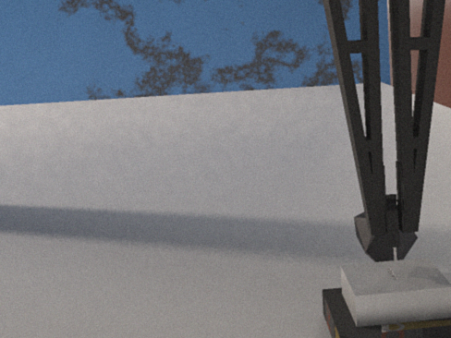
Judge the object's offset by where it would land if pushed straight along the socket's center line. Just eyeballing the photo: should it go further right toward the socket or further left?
It should go further left.
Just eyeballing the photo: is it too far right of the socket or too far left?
It's too far right.
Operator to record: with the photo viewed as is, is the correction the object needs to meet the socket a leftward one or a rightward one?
Leftward
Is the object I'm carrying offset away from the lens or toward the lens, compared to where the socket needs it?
It's offset away from the lens.
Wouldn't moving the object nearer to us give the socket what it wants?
Yes
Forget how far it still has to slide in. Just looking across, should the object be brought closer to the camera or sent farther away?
closer
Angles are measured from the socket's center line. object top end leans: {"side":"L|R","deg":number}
{"side":"L","deg":1.9}
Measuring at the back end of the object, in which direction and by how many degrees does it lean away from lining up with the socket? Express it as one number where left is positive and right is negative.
+1.9°
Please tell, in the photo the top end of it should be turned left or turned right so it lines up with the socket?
right
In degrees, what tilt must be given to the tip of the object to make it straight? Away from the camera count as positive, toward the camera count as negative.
-9.1°
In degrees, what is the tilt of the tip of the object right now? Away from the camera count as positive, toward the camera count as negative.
+9.1°
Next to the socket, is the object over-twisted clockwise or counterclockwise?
clockwise
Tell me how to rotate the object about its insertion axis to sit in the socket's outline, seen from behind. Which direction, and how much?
Counterclockwise, 10.1 degrees
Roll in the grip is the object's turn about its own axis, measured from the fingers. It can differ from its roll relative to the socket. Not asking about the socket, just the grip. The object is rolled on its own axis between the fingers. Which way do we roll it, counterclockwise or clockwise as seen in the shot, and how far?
Counterclockwise, 9.8°
